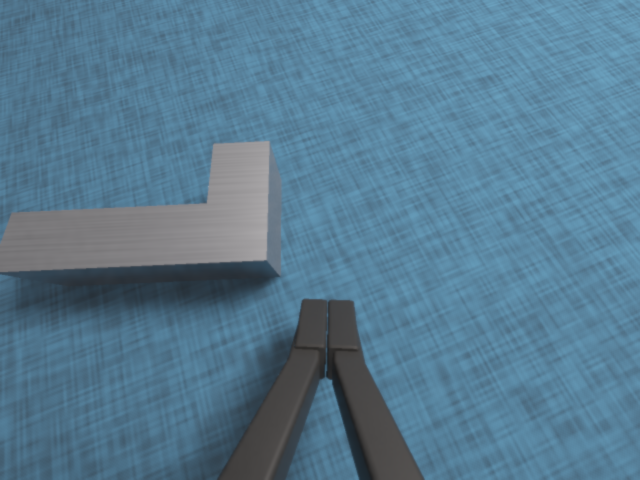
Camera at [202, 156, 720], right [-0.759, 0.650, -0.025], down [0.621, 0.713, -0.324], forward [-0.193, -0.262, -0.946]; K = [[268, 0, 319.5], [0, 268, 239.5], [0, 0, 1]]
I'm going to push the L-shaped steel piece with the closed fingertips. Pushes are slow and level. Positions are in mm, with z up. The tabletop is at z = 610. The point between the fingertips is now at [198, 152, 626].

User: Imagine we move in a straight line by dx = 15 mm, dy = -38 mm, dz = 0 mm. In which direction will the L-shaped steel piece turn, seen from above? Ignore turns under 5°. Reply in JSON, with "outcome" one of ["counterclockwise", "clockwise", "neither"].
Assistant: {"outcome": "counterclockwise"}

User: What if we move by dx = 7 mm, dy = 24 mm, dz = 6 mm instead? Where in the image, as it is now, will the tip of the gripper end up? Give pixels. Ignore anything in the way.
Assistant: [364, 393]
